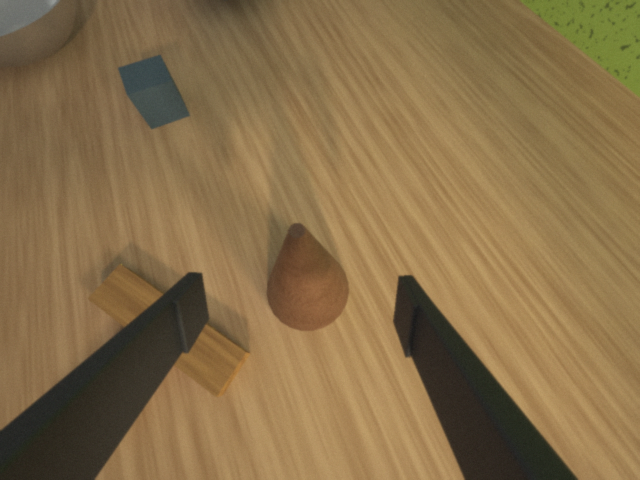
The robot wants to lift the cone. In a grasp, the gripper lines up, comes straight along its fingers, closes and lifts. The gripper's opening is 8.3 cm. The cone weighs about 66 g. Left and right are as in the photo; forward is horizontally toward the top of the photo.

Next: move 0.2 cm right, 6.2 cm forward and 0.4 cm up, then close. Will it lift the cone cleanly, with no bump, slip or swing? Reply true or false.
false

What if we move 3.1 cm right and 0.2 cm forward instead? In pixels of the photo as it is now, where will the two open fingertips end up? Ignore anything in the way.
(277, 292) and (466, 295)
